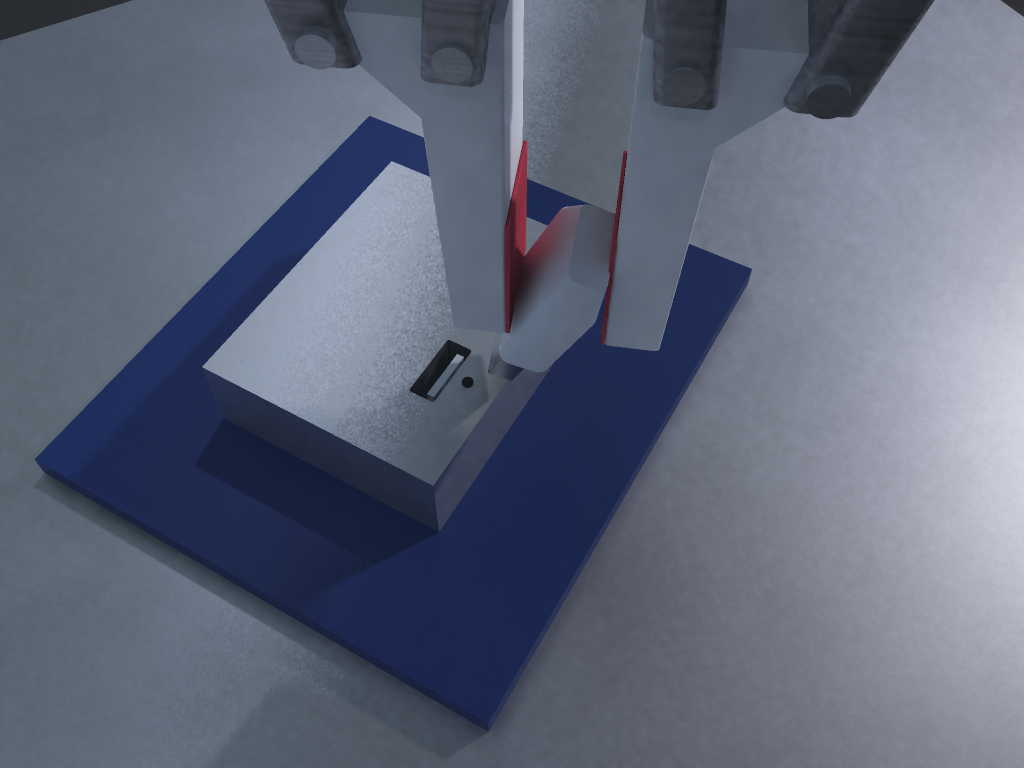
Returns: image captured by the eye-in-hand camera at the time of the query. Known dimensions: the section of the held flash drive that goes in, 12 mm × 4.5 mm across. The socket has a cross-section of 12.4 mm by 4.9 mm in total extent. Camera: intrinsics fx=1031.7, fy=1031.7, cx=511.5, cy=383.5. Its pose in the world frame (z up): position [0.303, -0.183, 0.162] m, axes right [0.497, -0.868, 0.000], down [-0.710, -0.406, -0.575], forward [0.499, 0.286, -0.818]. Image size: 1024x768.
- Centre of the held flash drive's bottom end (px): (506, 345)
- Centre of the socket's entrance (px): (440, 370)
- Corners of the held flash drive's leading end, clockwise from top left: (500, 309), (525, 317), (512, 381), (486, 373)
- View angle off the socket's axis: 36°
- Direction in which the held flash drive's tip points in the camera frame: [-0.32, 0.33, 0.89]
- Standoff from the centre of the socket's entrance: 4.4 mm
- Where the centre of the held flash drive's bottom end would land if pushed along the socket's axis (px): (506, 360)
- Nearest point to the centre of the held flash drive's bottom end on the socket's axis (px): (439, 354)

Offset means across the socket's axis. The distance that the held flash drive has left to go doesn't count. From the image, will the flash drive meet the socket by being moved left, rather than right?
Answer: Yes

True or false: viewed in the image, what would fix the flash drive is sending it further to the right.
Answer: False

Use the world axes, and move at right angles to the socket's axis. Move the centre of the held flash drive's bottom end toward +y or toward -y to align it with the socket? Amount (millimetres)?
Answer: +y, 8.6 mm

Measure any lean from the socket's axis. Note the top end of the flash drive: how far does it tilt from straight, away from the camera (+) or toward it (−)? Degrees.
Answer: -16°

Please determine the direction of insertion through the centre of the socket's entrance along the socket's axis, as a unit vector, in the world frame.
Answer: [0.00, 0.00, -1.00]

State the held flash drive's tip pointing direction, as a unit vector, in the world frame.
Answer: [0.05, 0.40, -0.91]

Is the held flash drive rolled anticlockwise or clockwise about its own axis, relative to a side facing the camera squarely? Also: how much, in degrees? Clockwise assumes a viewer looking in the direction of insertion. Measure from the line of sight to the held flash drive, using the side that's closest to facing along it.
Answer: Anticlockwise, 27°

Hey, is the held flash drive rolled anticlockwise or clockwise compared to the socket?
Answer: Anticlockwise

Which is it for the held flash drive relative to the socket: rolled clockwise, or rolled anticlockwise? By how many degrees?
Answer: Anticlockwise, 21°

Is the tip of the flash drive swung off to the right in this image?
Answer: No.

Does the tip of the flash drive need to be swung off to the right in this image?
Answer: Yes.

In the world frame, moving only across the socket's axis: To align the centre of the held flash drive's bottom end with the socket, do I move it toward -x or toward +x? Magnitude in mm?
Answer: -x, 7.2 mm

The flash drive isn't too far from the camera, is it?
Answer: Yes, it is.

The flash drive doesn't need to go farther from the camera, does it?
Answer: No, it doesn't.
